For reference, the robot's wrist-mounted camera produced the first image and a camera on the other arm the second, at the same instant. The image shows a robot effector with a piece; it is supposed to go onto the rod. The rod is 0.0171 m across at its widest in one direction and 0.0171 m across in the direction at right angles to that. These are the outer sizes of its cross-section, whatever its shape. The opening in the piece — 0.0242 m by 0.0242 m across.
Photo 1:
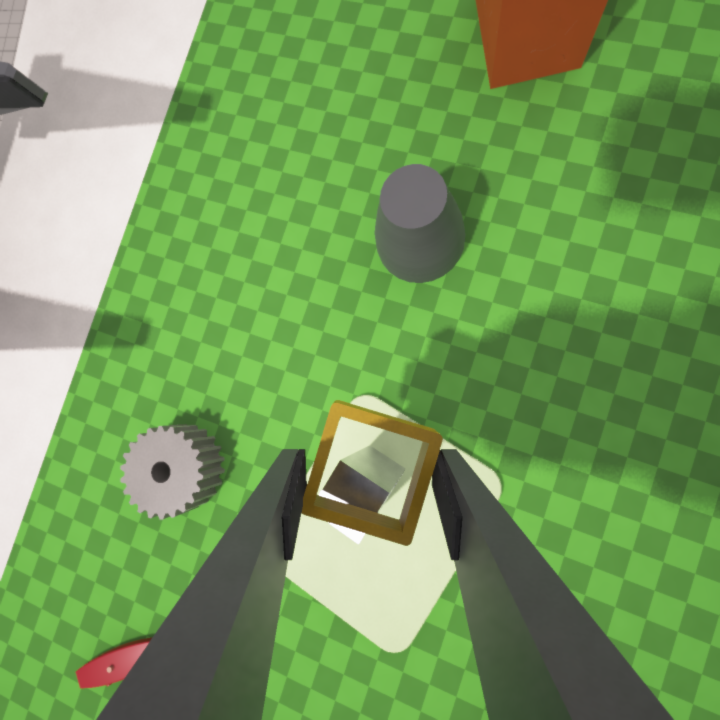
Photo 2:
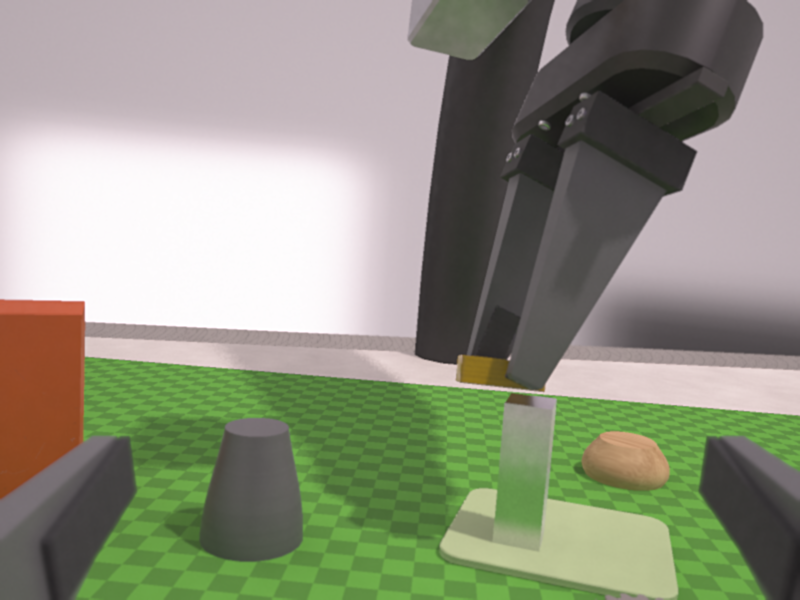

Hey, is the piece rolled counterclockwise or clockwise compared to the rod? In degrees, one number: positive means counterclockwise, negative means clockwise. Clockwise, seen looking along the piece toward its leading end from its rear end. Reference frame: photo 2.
14

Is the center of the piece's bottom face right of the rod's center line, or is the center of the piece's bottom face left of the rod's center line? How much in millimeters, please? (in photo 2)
12.6 mm left

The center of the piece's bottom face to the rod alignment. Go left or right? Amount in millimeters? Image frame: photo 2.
12.6 mm right

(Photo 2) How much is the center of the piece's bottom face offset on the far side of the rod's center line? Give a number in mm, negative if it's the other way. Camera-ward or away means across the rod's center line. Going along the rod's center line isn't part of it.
1.7

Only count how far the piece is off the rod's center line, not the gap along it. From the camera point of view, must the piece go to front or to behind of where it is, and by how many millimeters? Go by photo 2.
To front, 1.7 mm

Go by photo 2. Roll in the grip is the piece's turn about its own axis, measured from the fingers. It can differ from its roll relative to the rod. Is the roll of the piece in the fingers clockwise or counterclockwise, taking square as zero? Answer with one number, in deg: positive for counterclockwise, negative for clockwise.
-17

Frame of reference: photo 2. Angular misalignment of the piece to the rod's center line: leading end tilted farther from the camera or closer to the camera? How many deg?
12° closer

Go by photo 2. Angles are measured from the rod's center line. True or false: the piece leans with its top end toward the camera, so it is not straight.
False

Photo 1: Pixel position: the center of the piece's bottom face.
(370, 465)

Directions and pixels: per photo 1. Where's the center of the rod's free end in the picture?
(349, 501)

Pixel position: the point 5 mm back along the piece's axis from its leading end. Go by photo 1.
(370, 470)

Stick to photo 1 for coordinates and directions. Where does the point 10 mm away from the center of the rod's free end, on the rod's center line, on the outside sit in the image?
(341, 508)

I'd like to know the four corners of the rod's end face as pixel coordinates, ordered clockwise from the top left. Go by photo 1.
(339, 459), (389, 492), (358, 543), (309, 509)

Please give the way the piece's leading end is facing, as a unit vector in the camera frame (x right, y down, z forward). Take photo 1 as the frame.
[0.00, 0.01, 1.00]

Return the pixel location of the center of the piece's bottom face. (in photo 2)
(497, 386)

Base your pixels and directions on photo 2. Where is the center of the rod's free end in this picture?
(531, 400)

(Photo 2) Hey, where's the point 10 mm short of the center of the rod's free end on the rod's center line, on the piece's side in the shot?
(533, 374)

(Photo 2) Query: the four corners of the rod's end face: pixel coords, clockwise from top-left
(511, 392), (556, 398), (552, 409), (504, 402)

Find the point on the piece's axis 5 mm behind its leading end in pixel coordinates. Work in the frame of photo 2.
(499, 372)

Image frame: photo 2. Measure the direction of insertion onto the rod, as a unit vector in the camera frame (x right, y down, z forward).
[-0.07, 0.99, 0.11]

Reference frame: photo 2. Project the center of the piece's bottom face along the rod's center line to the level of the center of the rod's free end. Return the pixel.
(497, 396)

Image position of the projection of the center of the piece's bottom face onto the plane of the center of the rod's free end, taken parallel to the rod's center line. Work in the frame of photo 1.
(372, 464)
